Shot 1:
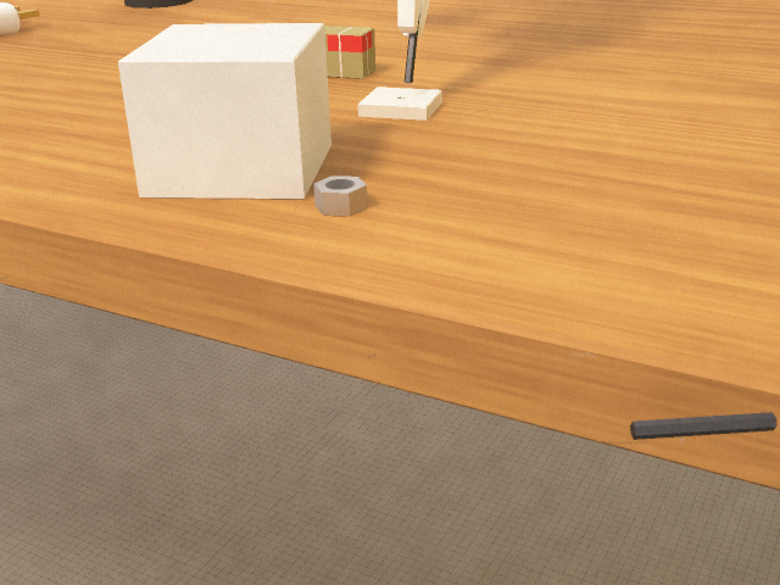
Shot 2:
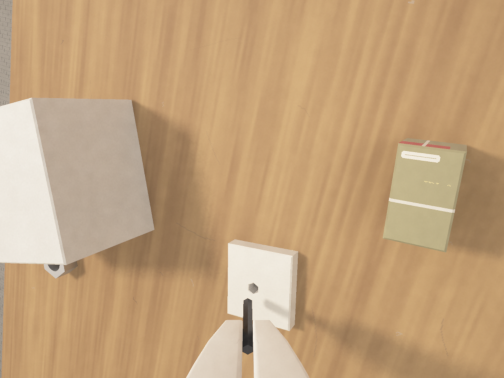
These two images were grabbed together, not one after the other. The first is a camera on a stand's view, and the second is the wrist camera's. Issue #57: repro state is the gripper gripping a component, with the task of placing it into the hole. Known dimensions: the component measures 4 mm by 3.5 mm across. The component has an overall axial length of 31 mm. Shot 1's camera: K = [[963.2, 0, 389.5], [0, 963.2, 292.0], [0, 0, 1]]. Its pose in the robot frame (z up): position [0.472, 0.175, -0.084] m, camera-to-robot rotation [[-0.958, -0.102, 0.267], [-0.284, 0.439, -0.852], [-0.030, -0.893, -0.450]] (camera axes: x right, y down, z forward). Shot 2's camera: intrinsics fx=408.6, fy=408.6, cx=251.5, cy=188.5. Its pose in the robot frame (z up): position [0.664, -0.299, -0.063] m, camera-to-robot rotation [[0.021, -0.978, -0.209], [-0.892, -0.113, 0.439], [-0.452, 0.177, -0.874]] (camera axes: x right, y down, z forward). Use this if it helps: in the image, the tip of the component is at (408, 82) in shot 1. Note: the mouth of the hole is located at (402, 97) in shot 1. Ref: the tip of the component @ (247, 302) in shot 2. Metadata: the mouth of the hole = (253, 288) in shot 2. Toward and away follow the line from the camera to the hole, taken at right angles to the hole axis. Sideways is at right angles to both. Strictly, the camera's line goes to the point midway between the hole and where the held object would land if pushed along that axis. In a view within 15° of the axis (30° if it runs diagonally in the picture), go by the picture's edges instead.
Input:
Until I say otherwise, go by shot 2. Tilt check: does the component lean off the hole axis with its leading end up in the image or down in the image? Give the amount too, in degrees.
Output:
20° up
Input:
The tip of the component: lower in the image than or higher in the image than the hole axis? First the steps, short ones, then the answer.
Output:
Leading end at (247, 302), hole at (253, 288)
Gap along the axis ≈ 6.5 mm
Pushed straight in, it lands at (255, 295)
Its miss has a component of 6.4 px down in the image
Scale that way ≈ 2.53 px/mm
Offset = 6.4 / 2.53 = 2.5 mm
Answer: Lower
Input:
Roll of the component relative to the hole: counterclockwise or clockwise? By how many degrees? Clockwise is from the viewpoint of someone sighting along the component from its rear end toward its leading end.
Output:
Can't tell exactly from this view: somewhere between 13° clockwise and 17° counterclockwise. A closer look or another angle would help.
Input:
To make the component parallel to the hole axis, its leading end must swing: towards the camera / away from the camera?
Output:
Towards
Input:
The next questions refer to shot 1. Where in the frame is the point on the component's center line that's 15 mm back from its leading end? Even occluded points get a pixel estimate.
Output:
(411, 49)
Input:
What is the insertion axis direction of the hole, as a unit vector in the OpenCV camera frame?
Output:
[0.03, 0.89, 0.45]
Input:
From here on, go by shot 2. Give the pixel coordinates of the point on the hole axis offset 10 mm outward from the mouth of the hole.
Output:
(241, 299)
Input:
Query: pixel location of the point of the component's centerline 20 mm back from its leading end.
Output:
(247, 330)
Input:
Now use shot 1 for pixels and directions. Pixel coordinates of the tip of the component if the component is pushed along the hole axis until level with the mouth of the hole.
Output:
(408, 97)
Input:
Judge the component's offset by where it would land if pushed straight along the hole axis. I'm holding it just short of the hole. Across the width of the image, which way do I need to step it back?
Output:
To the left.
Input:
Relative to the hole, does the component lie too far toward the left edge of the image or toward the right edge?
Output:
It lies too far toward the right edge.
